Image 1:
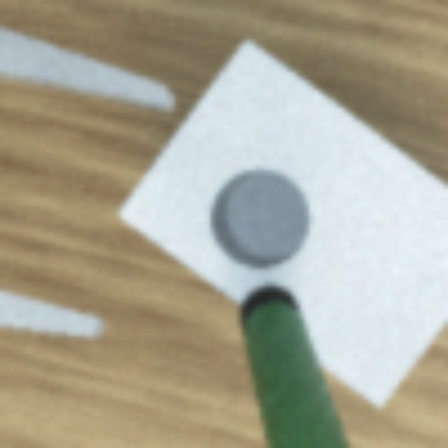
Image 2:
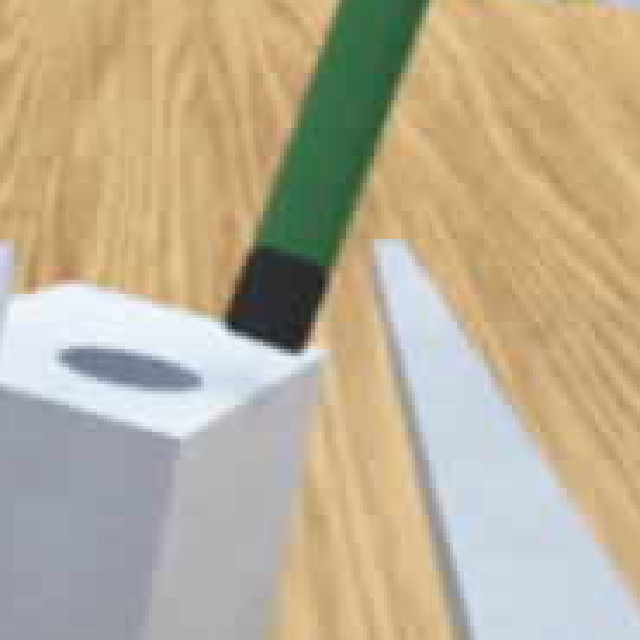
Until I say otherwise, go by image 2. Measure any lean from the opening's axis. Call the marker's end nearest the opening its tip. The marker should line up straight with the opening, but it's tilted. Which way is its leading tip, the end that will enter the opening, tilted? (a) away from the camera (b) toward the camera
b
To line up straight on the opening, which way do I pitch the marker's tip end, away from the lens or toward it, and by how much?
Away from the lens, 13°
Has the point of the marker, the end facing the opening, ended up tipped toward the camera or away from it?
Toward the camera
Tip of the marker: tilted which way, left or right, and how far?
8° to the left
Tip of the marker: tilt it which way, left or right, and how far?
8° to the right
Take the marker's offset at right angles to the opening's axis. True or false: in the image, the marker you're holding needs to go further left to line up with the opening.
True
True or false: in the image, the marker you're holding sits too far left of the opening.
False
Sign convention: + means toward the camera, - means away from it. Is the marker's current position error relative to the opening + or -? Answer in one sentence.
The error is -.
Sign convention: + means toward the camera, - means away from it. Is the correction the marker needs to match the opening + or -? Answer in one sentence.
The correction is +.
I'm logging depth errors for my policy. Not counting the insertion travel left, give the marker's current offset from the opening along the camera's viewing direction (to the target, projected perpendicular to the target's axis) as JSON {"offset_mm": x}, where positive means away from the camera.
{"offset_mm": 8.0}
